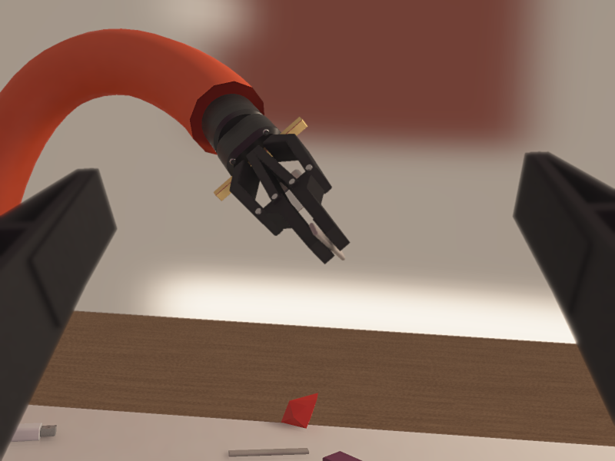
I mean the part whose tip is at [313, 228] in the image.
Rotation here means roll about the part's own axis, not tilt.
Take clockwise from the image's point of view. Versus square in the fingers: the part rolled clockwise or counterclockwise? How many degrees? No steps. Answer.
Clockwise, 12°
